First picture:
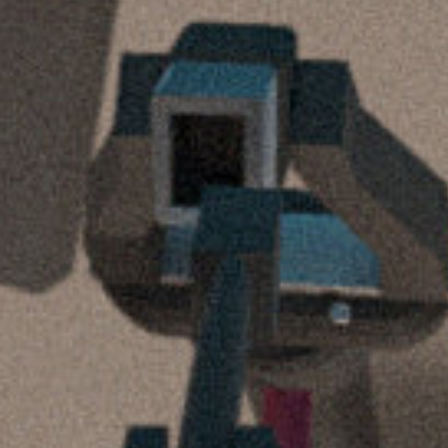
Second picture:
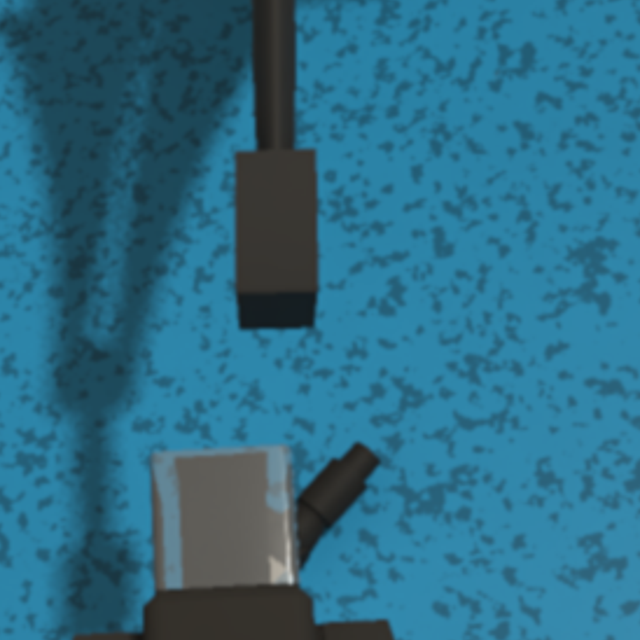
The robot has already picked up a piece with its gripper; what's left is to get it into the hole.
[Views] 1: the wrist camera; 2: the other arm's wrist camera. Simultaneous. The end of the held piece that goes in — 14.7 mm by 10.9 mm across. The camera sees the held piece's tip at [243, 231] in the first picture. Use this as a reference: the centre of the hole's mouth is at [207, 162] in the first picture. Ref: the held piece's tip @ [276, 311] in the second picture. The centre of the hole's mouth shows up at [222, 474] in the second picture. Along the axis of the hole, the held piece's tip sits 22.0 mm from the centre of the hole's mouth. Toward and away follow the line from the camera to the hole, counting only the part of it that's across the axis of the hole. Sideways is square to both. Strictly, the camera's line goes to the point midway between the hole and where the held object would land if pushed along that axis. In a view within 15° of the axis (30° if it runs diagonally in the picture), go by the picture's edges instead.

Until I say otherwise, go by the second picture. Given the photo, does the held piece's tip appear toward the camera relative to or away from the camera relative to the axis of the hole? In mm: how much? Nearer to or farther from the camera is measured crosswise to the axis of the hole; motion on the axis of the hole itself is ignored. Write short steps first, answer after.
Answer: The second picture: tip at [276, 311], hole at [222, 474]
The first picture: tip at [243, 231], hole at [207, 162]
Let g be the gap along the axis, d the offset away from the second picture's camera, and s the offset to the right in the second picture
s ≈ 8.5 mm
In the second picture it looks 21.7 mm out along the axis: 0.95 g - 0.32 d + 0.01 s = 21.7
In the first picture it looks 6.9 mm out along the axis: 0.36 g - 0.86 d - 0.36 s = 6.9
Solving: g = 21.9 mm, d = -2.4 mm
Final answer: toward, 2.4 mm
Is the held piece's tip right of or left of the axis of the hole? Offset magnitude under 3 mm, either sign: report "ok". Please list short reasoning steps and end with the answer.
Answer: Tip at [276, 311], hole at [222, 474]
Gap along the axis ≈ 22.0 mm
Pushed straight in, it lands at [286, 464]
Its miss has a component of 64.5 px right
Scale that way ≈ 7.56 px/mm
Offset = 64.5 / 7.56 = 8.5 mm
Final answer: right
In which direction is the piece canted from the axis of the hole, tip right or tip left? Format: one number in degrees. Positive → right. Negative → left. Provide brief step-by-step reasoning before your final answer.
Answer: Tip at [276, 311]
30 mm back along its center line: [274, 109]
If it were straight, that would be at [264, 119]
The difference has a component of 10.4 px right
At about 7.1 px/mm, that's 10.4 / 7.1 = 1.5 mm
Its back end leans asin(1.5 / 30) = 3° that way, so its tip points left
Final answer: -3
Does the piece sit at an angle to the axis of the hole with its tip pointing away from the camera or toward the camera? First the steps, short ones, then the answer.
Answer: Tip at [276, 311]
30 mm back along its center line: [274, 109]
If it were straight, that would be at [264, 119]
The difference has a component of 10.5 px toward the camera
At about 4.14 px/mm, that's 10.5 / 4.14 = 2.5 mm
Its back end leans asin(2.5 / 30) = 5° that way, so its tip points away from the camera
Final answer: away
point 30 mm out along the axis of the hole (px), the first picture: [175, 233]
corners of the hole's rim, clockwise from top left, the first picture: [171, 114], [242, 117], [242, 208], [173, 204]
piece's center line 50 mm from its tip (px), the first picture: [209, 431]
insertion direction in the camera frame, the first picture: [0.14, -0.46, 0.88]
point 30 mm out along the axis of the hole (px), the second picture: [212, 271]
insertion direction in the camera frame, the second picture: [0.03, 0.96, -0.27]
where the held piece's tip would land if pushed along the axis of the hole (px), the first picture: [261, 179]
